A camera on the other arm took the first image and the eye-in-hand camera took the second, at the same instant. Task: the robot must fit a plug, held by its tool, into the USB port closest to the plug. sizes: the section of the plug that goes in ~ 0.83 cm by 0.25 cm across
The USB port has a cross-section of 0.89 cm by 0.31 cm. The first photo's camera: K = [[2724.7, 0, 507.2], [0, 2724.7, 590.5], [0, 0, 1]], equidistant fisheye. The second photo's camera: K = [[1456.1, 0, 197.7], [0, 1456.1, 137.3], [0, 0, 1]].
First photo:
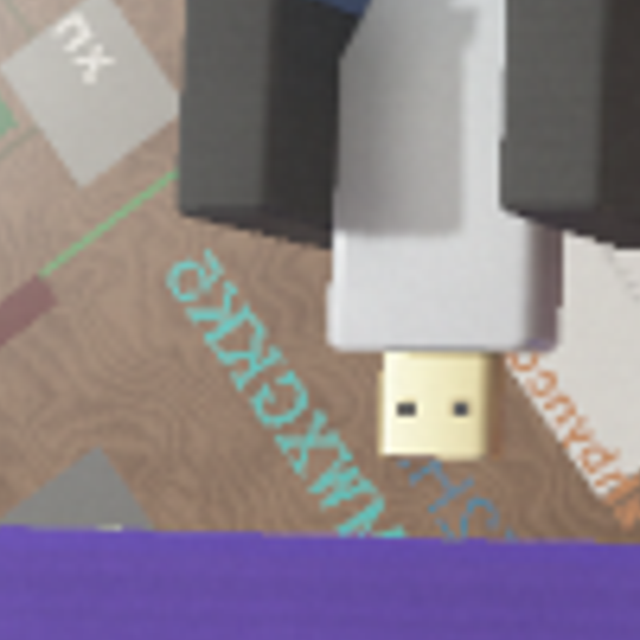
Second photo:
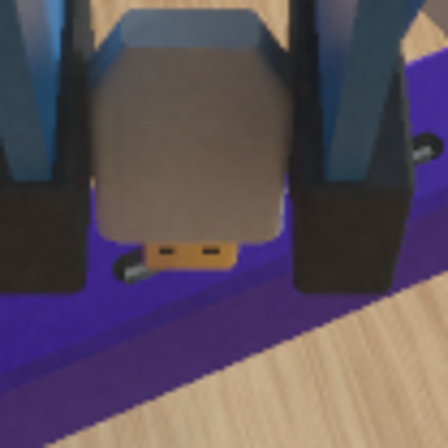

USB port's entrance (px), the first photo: [457, 539]
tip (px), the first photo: [440, 460]
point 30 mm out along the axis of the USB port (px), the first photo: [472, 64]
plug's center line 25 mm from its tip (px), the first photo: [452, 73]
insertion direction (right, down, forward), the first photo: [-0.03, 1.00, 0.03]
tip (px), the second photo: [188, 257]
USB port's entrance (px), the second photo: [159, 256]
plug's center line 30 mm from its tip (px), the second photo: [190, 42]
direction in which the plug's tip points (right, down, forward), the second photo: [-0.01, 0.55, 0.83]
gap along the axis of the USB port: 5 mm
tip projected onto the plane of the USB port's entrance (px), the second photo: [188, 285]
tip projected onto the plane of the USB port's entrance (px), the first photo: [438, 538]
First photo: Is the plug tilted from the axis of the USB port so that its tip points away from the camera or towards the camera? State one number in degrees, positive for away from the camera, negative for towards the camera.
0
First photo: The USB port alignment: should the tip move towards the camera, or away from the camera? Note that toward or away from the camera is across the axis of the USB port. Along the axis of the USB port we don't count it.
towards
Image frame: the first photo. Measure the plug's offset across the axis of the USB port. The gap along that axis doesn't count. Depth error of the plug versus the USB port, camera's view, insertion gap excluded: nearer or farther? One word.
farther
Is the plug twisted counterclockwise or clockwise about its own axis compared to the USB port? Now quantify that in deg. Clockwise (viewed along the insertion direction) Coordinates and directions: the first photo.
clockwise, 25°
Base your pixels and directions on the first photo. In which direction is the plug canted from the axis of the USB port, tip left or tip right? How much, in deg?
0°
